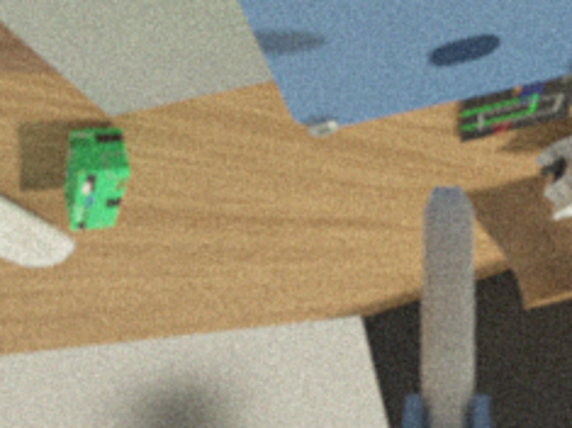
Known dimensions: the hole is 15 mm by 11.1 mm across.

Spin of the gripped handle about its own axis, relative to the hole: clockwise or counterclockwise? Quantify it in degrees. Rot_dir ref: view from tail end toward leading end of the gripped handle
4° counterclockwise
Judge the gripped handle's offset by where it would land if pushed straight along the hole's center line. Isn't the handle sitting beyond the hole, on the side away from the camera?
No
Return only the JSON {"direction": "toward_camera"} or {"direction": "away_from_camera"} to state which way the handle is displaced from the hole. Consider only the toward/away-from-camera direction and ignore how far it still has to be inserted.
{"direction": "toward_camera"}
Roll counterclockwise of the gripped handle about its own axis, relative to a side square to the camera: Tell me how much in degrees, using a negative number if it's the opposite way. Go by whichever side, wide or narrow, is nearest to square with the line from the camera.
+1
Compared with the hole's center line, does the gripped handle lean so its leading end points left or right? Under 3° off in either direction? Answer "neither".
right
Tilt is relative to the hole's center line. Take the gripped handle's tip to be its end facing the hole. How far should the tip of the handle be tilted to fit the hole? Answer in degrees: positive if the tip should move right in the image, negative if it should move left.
-15°
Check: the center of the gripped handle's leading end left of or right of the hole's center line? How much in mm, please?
10 mm left
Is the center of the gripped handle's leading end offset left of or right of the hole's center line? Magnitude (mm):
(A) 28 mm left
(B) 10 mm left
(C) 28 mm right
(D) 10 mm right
B
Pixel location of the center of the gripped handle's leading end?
(448, 187)
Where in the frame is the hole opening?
(464, 51)
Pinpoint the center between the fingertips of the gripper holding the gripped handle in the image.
(448, 409)
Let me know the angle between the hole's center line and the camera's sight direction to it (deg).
67
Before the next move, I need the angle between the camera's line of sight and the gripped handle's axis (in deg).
80
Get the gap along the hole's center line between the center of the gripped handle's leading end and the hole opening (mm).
26
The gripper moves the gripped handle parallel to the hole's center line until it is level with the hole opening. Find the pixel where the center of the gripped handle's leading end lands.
(412, 58)
